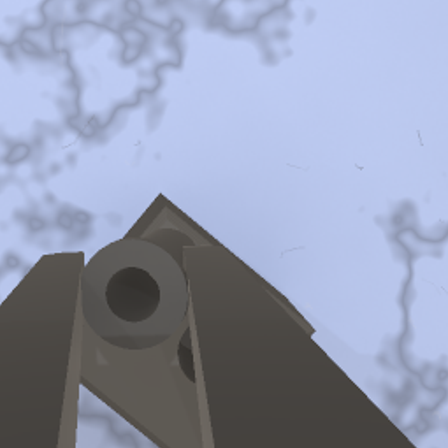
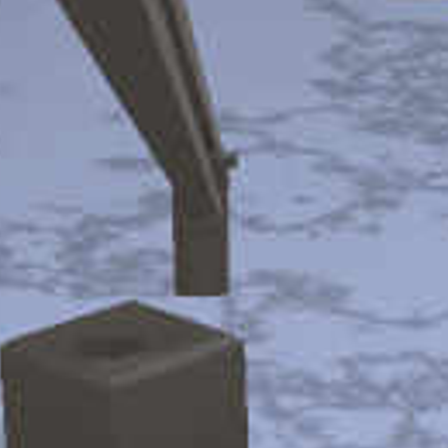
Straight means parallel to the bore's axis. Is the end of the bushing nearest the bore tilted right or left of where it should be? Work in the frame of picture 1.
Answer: right
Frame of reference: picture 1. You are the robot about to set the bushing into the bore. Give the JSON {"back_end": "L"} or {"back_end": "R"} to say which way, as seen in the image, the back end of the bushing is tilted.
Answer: {"back_end": "L"}
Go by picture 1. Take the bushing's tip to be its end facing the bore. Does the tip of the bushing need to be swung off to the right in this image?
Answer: No.
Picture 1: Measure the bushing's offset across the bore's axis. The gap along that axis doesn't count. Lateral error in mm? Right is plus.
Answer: -8.2 mm
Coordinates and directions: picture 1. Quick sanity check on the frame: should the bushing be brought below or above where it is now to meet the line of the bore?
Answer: Below
